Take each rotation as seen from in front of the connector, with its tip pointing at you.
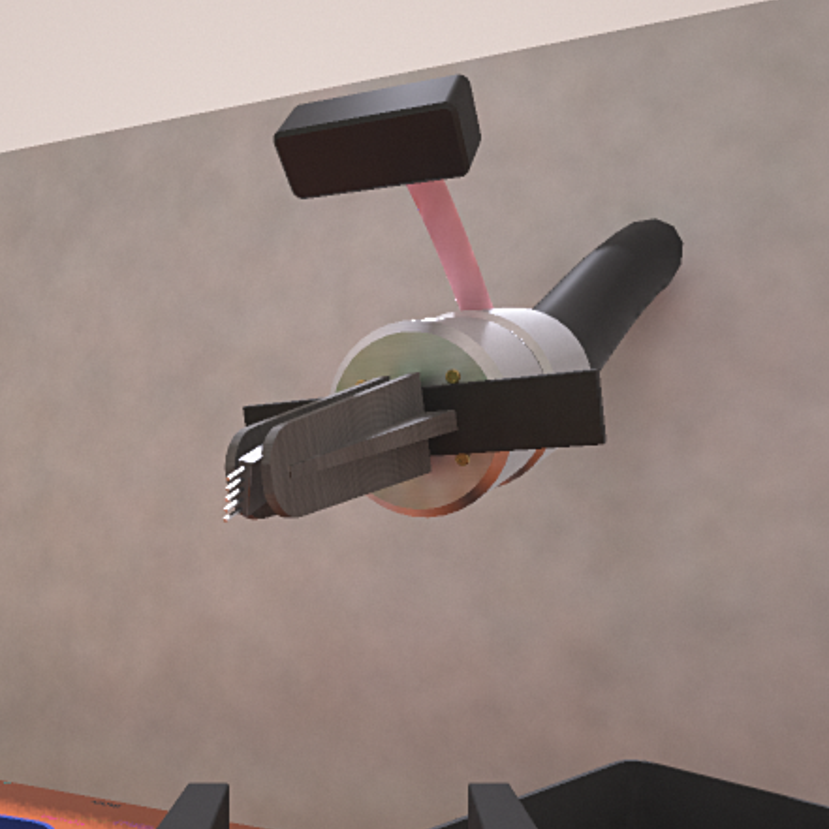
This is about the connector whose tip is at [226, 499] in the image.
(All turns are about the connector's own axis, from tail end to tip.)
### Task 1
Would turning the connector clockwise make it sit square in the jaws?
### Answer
no
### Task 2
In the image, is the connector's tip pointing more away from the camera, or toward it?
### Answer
toward
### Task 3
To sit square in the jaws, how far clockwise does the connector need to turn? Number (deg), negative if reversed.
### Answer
-19
